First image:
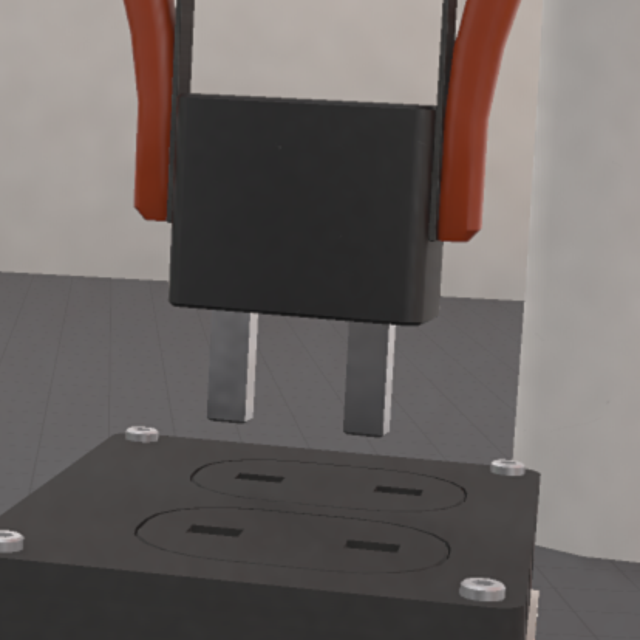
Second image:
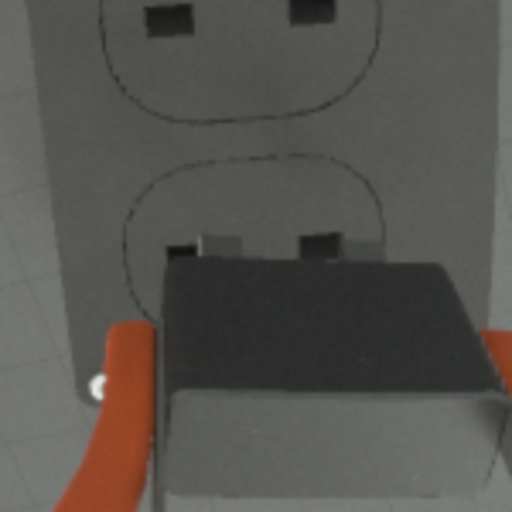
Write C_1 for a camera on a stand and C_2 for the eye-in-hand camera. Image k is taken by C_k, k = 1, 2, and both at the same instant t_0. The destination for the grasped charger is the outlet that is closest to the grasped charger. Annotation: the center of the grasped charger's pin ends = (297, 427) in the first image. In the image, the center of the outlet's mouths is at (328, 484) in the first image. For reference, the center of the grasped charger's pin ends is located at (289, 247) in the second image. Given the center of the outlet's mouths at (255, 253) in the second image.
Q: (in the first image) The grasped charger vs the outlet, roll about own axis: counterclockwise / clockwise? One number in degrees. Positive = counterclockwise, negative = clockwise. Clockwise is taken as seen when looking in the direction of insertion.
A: -8
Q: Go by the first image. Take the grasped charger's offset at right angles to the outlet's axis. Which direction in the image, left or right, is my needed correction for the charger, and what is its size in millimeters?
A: Right, 5.5 mm
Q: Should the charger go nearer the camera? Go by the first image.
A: No
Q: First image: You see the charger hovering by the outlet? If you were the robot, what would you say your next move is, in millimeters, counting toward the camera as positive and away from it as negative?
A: -5.0 mm
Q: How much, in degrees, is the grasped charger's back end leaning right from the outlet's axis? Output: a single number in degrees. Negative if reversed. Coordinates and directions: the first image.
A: -1
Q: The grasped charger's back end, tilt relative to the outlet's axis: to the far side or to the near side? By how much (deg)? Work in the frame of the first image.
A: 0°
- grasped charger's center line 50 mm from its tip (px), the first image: (314, 102)
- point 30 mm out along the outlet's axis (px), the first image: (341, 294)
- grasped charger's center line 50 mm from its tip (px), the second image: (336, 448)
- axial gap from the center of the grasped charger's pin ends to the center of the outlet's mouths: 9.5 mm
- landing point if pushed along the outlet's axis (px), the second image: (283, 220)
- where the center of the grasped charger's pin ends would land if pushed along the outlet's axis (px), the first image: (293, 487)
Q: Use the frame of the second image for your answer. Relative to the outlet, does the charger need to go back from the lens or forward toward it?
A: Back from the lens, 5.0 mm.
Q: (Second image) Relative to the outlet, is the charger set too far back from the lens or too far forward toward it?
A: Too far forward toward the lens, 5.0 mm.
